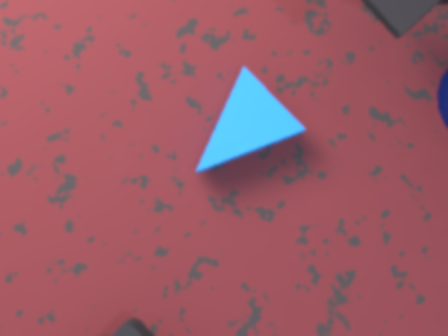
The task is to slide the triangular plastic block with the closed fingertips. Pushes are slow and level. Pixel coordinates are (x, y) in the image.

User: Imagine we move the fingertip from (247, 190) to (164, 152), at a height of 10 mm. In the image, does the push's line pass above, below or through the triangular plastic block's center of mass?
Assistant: Below it

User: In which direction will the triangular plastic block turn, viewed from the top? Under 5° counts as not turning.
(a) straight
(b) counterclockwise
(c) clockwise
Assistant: c
